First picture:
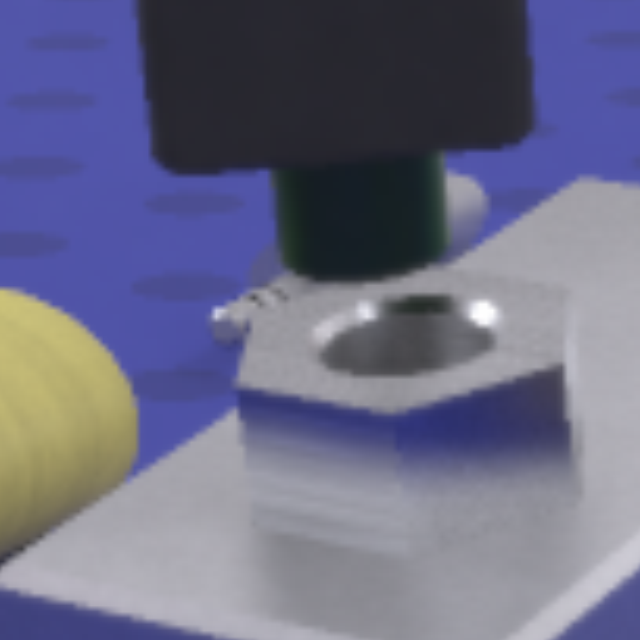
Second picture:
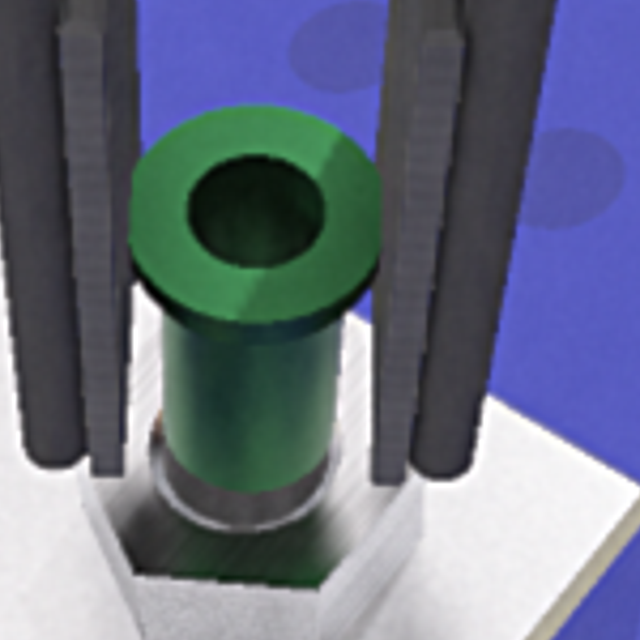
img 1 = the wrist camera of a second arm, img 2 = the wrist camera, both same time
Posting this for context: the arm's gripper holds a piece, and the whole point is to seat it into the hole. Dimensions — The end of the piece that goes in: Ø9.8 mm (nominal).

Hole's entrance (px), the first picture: (406, 335)
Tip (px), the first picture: (364, 245)
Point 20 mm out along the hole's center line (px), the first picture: (370, 4)
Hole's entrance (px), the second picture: (245, 445)
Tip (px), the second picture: (249, 417)
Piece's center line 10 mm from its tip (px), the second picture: (252, 314)
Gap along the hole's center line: 6 mm
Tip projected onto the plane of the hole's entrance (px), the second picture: (253, 471)
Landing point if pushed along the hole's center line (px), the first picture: (375, 342)
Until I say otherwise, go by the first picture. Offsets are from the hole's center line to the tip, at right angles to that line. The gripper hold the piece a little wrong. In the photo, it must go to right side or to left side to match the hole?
Right side
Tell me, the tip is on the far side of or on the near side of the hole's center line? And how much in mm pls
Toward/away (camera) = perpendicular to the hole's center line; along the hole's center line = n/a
Near side, 1 mm
